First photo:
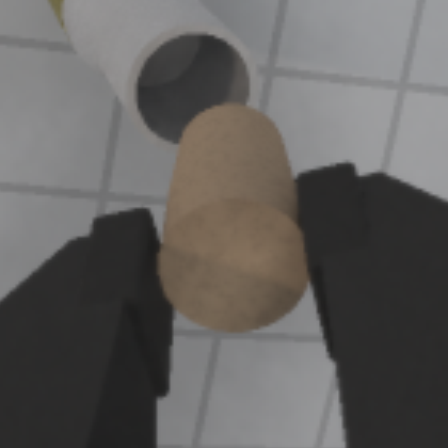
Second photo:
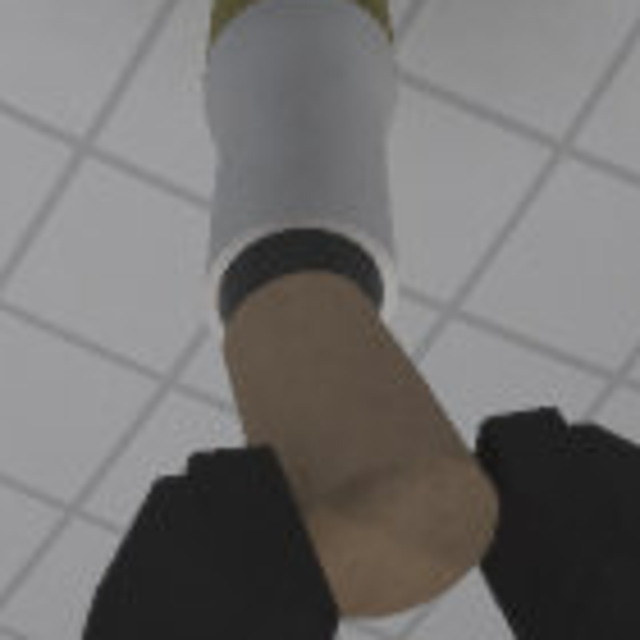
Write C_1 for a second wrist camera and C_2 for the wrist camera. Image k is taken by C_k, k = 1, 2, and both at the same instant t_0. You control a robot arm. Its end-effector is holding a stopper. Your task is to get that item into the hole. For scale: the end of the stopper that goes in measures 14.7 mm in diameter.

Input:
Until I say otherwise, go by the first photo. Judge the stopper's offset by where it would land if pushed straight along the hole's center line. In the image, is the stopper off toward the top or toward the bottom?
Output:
Bottom
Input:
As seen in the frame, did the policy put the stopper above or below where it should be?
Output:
Below
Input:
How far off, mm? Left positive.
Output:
-1.7 mm
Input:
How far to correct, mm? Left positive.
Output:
1.7 mm
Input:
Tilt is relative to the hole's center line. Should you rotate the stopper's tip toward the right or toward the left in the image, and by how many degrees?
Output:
Toward the left, 14°
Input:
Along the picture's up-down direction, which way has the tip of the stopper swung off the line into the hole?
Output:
Upward
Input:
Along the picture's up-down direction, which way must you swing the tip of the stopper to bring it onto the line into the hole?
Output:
Downward
